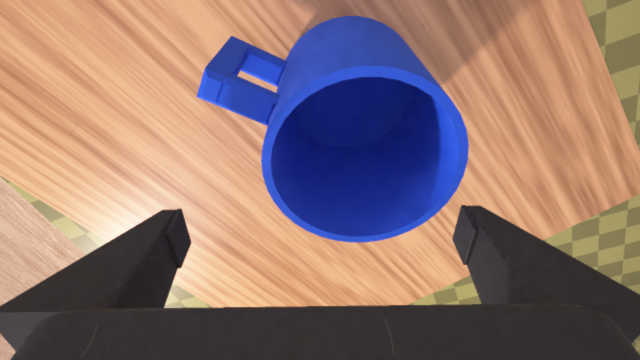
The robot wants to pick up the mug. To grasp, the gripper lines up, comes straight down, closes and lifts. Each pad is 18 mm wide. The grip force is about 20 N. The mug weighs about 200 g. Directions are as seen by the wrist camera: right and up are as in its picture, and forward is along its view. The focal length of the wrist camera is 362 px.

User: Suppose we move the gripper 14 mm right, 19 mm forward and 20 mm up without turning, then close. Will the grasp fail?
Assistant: No

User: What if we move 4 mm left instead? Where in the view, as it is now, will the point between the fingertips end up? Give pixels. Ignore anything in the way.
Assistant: [311, 224]

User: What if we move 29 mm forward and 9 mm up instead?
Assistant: [321, 197]
